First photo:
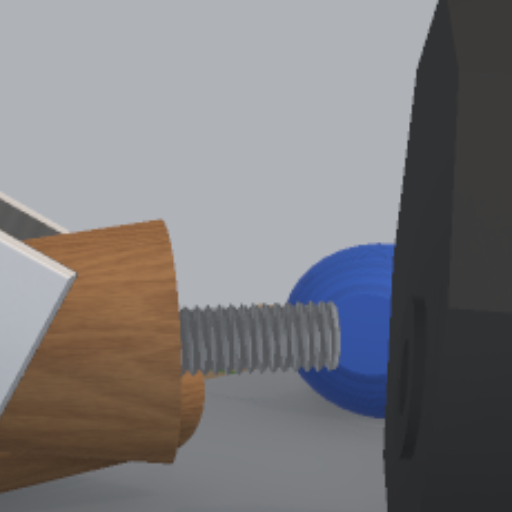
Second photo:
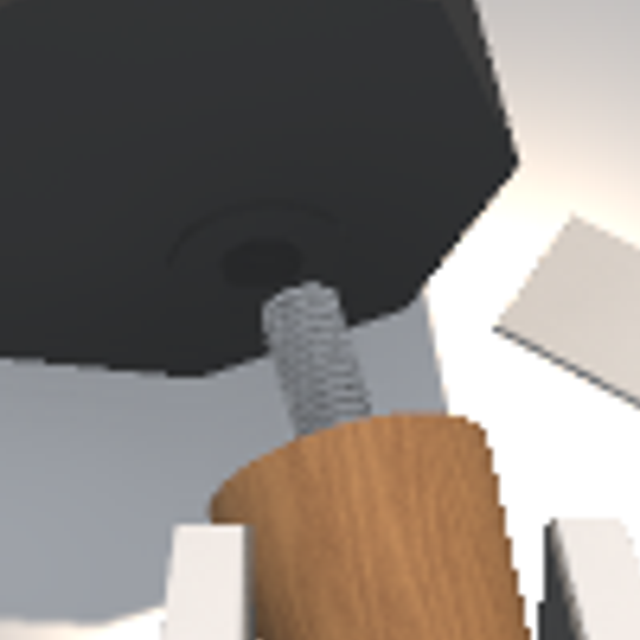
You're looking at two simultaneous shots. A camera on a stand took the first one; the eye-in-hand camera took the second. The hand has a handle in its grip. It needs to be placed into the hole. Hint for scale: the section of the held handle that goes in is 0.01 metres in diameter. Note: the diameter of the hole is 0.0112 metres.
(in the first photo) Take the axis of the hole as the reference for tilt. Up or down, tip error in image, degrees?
Up 6°
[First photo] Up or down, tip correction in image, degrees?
Down 6°
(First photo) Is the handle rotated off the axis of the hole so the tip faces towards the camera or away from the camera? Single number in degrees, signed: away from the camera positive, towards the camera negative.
7
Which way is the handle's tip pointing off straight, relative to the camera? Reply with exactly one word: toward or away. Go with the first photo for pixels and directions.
away
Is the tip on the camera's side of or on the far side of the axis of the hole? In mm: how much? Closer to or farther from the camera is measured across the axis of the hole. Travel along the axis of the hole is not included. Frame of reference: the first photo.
4.0 mm to the camera's side
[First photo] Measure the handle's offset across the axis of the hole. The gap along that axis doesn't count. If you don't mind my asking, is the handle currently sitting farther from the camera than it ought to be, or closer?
closer
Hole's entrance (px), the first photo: (404, 377)
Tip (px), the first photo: (334, 335)
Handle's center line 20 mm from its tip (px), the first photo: (192, 341)
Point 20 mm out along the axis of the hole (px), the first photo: (262, 367)
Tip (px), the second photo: (298, 304)
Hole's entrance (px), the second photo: (261, 264)
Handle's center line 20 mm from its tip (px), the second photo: (341, 450)
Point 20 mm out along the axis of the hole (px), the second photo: (280, 396)
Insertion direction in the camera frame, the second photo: [-0.12, -0.83, 0.55]
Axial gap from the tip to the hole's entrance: 10.5 mm
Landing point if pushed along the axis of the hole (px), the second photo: (287, 236)
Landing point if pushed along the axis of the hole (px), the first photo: (409, 341)
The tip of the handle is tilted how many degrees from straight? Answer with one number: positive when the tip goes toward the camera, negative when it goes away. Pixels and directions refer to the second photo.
+6°
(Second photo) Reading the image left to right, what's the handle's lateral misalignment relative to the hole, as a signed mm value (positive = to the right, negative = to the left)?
+3.9 mm
